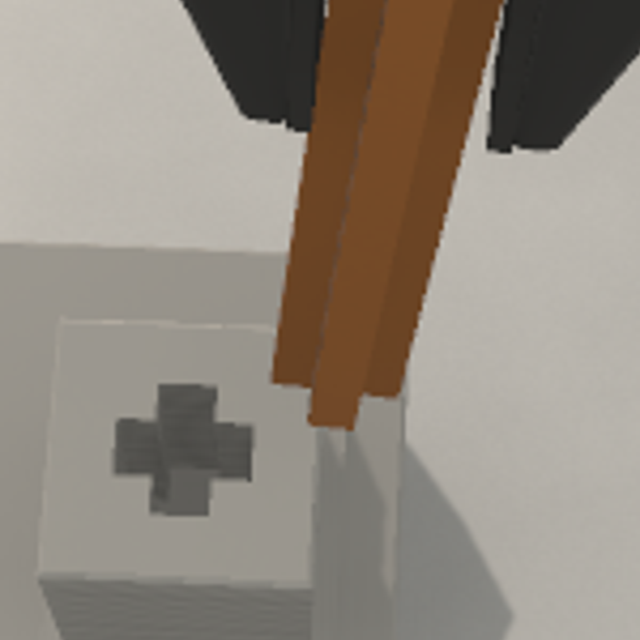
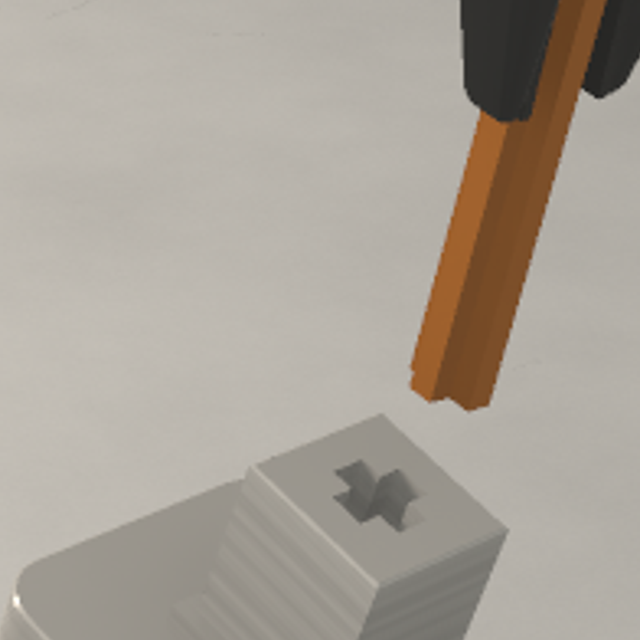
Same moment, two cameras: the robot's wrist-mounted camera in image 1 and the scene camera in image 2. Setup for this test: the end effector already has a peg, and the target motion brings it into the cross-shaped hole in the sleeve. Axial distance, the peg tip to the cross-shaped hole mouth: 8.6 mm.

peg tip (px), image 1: [336, 371]
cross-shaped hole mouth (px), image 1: [183, 449]
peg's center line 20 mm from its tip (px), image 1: [365, 230]
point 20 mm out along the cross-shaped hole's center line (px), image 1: [171, 358]
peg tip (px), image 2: [449, 386]
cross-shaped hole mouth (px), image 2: [380, 495]
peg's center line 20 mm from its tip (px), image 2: [493, 230]
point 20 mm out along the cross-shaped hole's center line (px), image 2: [433, 357]
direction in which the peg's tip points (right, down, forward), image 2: [-0.19, 0.88, 0.43]
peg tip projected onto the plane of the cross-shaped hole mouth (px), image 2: [426, 444]
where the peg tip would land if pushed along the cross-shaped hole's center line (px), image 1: [334, 409]
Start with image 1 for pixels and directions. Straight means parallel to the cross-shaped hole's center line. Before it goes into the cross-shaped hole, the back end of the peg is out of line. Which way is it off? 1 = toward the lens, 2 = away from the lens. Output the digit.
2
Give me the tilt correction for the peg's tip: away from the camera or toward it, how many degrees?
Away from the camera, 8°
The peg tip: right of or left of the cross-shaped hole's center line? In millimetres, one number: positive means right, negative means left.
12
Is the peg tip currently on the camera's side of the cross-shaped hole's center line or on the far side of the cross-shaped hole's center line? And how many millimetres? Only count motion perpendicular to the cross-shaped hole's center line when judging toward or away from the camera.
3 mm to the far side
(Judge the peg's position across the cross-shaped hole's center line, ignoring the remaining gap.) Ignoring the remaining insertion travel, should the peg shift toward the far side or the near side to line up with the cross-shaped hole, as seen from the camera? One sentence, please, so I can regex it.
It should shift toward the near side.
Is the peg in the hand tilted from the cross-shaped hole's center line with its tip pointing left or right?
left
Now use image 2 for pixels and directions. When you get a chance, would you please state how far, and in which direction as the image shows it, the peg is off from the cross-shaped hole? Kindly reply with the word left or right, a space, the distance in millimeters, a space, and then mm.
right 3 mm
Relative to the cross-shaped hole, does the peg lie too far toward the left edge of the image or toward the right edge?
It lies too far toward the right edge.
